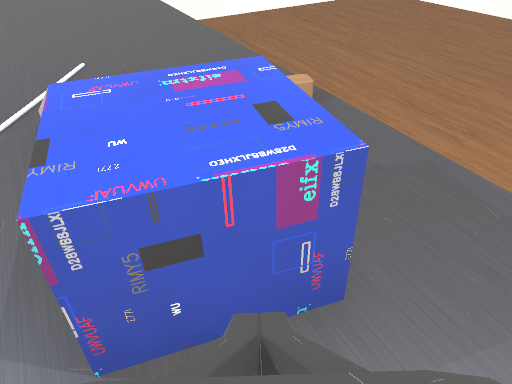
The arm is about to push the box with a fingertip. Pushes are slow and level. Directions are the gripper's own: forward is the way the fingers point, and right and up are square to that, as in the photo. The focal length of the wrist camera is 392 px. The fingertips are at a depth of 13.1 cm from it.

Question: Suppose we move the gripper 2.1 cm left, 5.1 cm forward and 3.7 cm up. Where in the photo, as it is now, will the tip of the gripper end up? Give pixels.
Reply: (211, 219)

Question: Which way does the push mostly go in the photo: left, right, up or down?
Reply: up

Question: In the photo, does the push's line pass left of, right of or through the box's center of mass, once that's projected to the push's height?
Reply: Through it

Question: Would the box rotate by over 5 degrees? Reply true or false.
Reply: false
